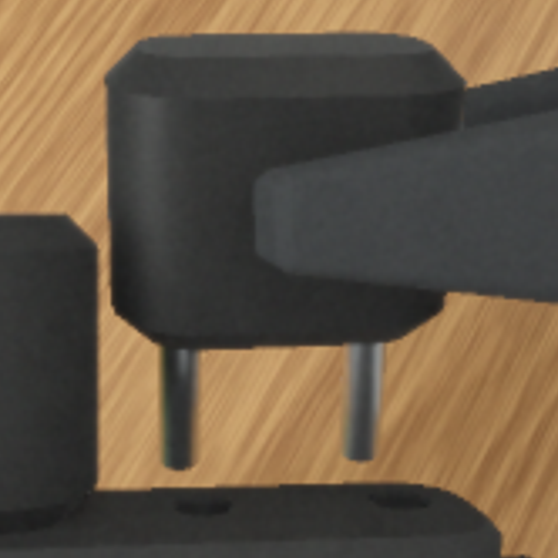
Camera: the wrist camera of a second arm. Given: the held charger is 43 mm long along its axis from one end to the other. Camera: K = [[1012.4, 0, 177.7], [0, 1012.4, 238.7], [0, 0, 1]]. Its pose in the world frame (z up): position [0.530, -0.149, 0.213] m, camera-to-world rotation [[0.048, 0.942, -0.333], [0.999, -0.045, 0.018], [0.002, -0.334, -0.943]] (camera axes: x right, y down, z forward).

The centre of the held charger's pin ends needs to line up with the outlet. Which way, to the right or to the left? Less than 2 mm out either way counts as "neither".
right
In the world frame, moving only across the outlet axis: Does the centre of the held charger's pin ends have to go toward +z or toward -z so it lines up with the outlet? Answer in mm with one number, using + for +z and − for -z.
10
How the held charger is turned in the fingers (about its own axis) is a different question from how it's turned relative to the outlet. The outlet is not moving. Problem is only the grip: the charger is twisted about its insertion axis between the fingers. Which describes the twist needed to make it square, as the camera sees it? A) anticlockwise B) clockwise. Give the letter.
A
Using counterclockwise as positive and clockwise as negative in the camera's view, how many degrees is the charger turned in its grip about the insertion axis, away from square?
-8°
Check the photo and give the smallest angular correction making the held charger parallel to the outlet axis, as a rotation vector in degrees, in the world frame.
[-1, -17, 0]
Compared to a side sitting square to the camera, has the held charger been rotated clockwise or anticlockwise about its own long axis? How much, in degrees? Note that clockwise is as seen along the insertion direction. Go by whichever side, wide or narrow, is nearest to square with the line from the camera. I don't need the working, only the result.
11° anticlockwise
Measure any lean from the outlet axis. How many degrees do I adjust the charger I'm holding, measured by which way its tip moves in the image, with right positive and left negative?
2°
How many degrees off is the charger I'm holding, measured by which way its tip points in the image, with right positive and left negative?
-2°
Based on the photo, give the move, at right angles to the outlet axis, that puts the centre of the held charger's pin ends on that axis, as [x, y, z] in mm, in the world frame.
[4.0, 1.9, 9.9]
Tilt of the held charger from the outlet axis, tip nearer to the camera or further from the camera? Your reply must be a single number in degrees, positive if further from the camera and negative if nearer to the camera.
17
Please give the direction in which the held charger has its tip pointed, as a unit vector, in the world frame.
[0.77, -0.04, -0.63]
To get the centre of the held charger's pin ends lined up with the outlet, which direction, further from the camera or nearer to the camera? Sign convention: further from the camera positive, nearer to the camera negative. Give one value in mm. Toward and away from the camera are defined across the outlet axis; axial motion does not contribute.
-10
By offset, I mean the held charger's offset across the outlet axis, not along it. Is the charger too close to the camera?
No.
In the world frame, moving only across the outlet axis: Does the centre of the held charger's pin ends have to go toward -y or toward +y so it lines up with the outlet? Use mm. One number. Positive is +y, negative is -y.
2
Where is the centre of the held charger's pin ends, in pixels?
[269, 458]
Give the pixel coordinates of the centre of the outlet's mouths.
[301, 502]
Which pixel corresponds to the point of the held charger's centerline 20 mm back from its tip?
[275, 282]
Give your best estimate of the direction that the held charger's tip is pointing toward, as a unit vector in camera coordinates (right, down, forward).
[0.00, 0.94, 0.34]
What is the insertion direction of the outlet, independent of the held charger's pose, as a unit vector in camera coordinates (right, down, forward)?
[0.00, 1.00, 0.04]
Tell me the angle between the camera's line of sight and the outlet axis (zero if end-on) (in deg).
73
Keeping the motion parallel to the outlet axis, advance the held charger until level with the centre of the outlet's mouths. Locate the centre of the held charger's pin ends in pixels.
[269, 472]
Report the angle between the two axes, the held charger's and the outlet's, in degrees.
18
